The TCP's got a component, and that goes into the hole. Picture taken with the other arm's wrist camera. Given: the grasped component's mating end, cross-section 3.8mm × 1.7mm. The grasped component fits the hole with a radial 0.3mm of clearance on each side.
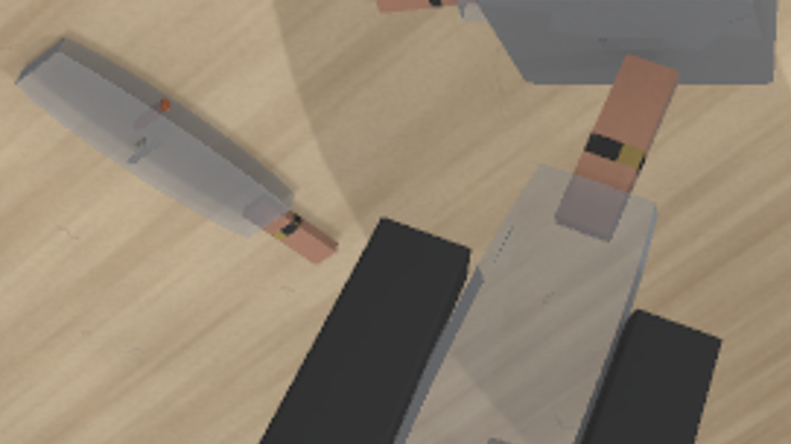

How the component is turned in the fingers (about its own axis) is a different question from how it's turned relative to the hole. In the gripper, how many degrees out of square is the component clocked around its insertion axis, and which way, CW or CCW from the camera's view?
12.0° CCW
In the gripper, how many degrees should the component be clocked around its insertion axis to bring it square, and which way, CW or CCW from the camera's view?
12.0° CW
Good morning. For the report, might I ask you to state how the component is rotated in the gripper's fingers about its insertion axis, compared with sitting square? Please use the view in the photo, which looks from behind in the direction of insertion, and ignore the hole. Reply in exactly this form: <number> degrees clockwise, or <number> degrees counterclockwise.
12.0 degrees counterclockwise
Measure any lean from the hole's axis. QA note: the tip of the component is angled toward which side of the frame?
Right
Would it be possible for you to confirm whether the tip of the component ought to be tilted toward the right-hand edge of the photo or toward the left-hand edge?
It ought to be tilted toward the left-hand edge.
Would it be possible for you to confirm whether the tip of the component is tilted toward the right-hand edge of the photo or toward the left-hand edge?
It is tilted toward the right-hand edge.
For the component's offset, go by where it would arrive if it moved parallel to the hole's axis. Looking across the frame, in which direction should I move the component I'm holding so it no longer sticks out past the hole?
To the left.
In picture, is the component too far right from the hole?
Yes
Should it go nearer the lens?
Yes
